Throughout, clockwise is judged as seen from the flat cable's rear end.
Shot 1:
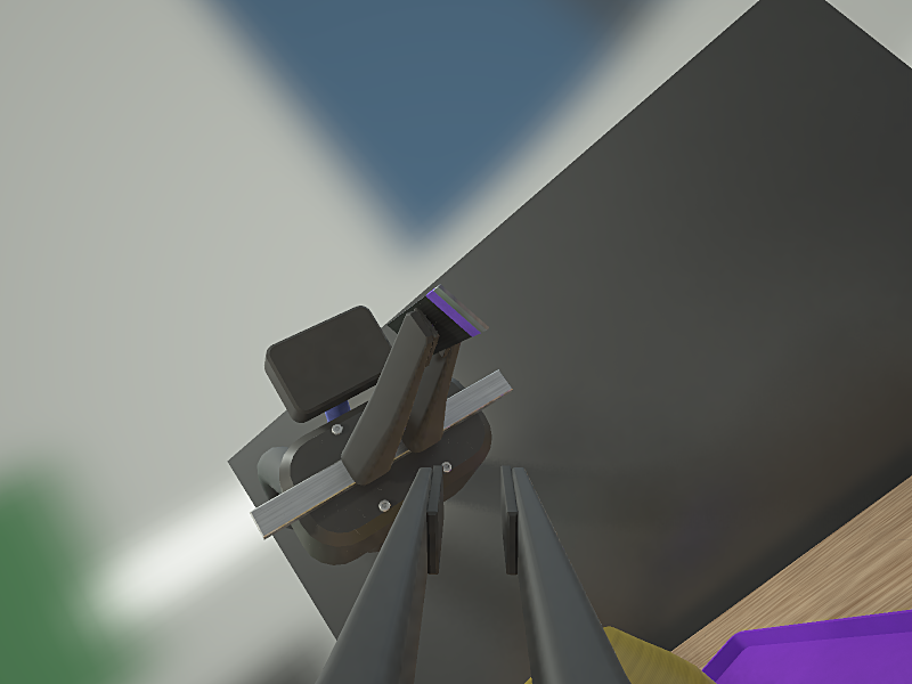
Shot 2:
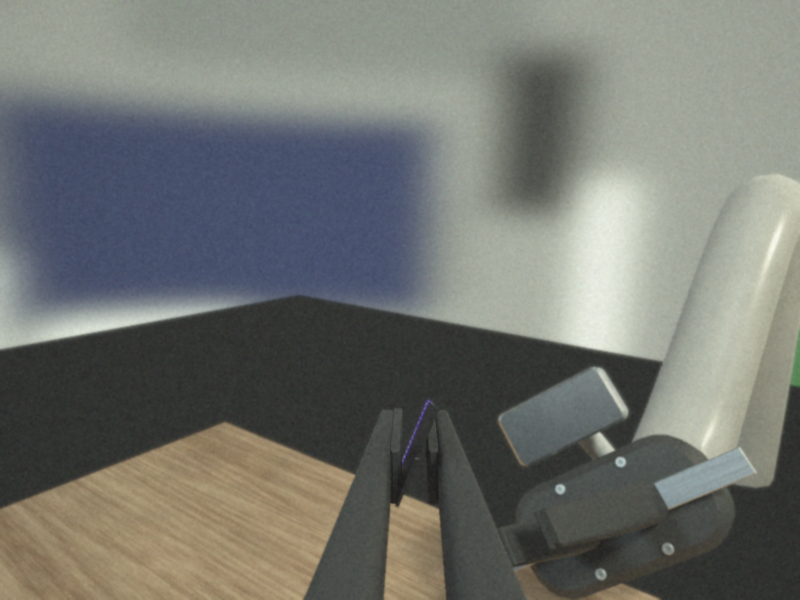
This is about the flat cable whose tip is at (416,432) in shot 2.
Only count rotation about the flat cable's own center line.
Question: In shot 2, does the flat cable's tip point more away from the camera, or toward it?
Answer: Away
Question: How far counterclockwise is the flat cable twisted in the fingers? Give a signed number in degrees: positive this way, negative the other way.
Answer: -23.3
